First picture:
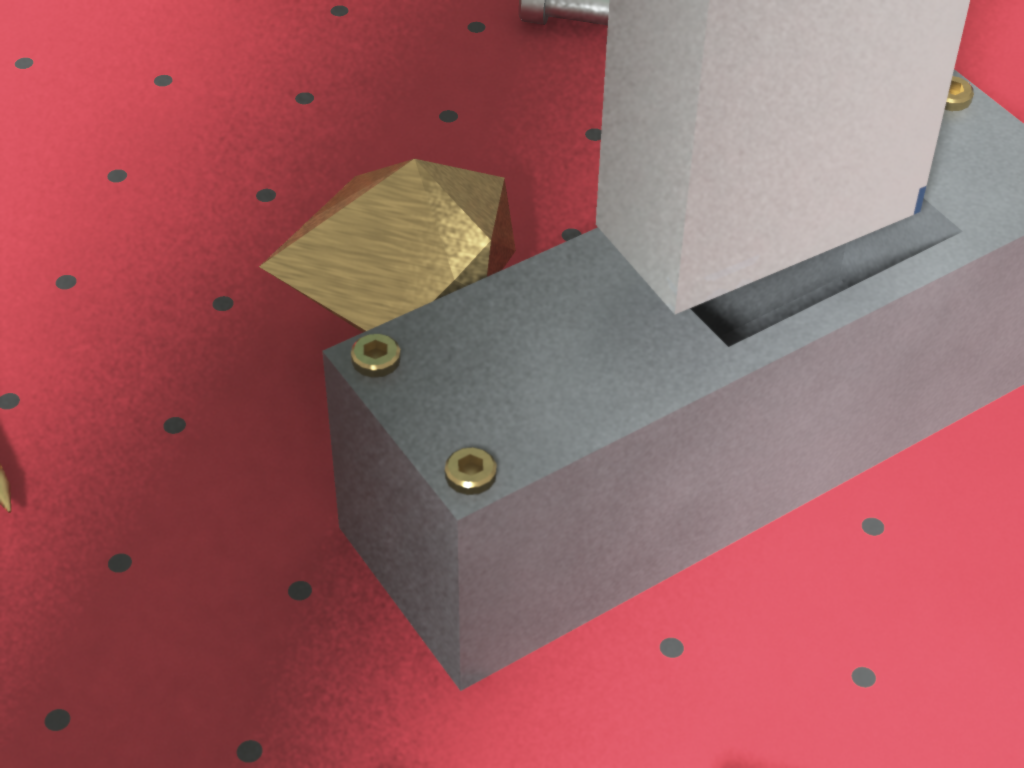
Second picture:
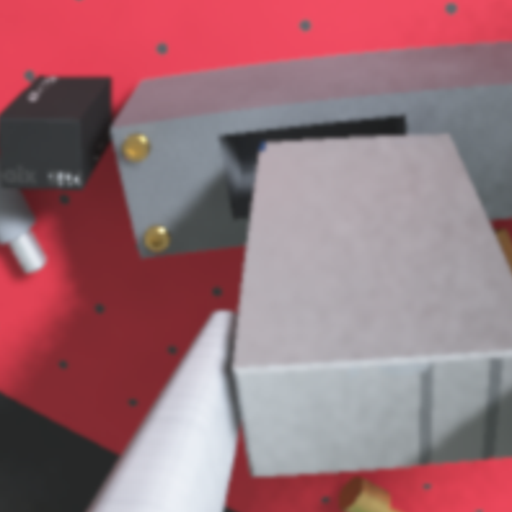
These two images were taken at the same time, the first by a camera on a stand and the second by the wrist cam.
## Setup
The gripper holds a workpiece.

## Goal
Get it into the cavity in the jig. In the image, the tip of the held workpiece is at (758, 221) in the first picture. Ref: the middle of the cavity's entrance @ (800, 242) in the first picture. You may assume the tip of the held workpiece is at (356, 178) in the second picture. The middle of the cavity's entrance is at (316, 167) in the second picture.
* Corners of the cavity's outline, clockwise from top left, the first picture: (635, 253), (864, 148), (962, 231), (728, 347)
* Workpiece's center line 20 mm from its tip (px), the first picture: (774, 112)
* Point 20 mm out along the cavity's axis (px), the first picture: (818, 139)
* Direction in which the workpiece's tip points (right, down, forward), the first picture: [-0.02, 0.67, 0.74]
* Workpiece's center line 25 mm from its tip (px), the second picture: (363, 227)
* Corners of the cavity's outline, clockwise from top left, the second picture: (218, 135), (406, 114), (411, 200), (232, 219)
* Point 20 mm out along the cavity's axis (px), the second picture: (318, 203)
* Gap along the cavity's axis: 8.8 mm
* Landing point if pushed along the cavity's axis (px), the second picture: (354, 164)
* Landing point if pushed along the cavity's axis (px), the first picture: (751, 265)
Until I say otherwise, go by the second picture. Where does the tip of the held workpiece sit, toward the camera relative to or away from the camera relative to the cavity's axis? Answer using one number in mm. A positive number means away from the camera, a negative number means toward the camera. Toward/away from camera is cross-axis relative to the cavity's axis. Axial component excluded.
-0.1
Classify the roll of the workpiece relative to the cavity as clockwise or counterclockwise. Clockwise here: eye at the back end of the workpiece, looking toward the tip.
Clockwise
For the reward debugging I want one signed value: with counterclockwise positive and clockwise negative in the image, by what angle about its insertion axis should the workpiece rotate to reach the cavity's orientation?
3°
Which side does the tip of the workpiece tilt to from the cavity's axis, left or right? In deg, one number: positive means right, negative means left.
0
